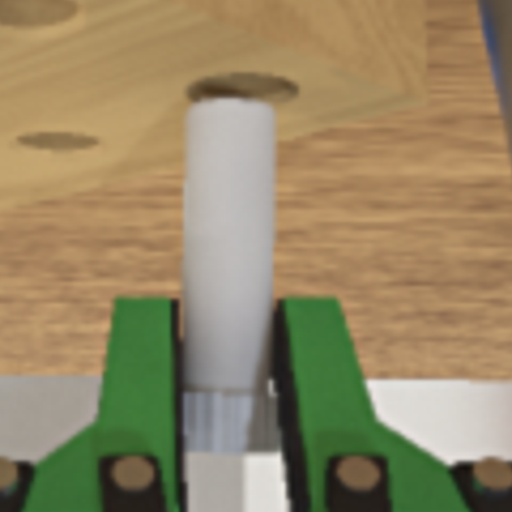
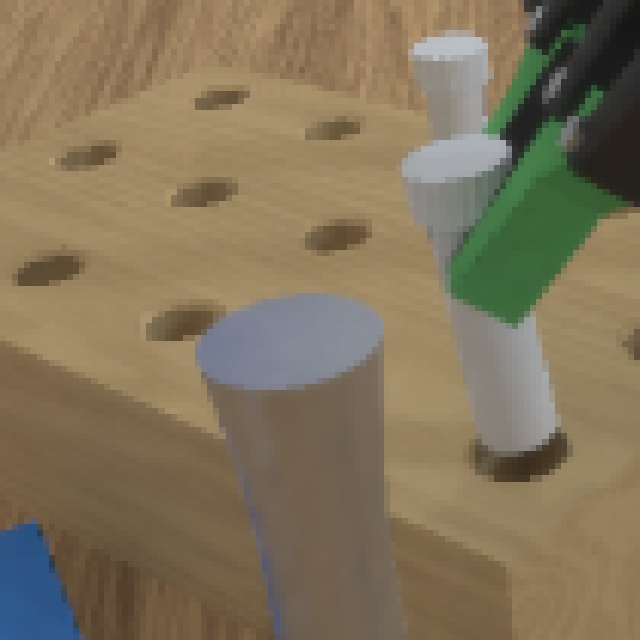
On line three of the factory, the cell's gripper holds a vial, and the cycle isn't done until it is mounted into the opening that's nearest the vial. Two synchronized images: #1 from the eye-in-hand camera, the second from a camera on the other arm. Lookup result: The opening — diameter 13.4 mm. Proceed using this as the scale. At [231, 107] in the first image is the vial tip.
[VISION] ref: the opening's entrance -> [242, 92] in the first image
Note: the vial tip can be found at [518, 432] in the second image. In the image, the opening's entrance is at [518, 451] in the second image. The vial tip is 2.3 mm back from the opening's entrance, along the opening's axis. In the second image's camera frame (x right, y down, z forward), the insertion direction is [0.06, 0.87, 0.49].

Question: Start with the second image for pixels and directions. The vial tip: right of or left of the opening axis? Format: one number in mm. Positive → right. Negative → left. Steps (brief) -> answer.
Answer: Leading end at [518, 432], opening at [518, 451]
Gap along the axis ≈ 2.3 mm
Pushed straight in, it lands at [519, 445]
Its miss has a component of 2.0 px right
Scale that way ≈ 6.56 px/mm
Offset = 2.0 / 6.56 = 0.3 mm
So: 0.3
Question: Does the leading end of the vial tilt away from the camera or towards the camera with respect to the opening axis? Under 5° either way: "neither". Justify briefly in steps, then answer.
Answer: Leading end at [518, 432]
30 mm back along its center line: [478, 260]
If it were straight, that would be at [501, 258]
The difference has a component of 1.6 px away from the camera
At about 3.24 px/mm, that's 1.6 / 3.24 = 0.5 mm
Its back end leans asin(0.5 / 30) = 1° that way, so its leading end points towards the camera
So: neither
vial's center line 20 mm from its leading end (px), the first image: [228, 252]
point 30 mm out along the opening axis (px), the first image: [244, 307]
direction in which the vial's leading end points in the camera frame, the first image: [0.03, -0.99, 0.15]
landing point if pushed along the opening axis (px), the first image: [231, 91]
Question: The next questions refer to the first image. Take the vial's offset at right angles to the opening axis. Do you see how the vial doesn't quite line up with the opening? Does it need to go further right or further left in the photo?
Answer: It needs to go further right.
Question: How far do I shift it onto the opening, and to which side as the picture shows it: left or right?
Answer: 1.5 mm to the right
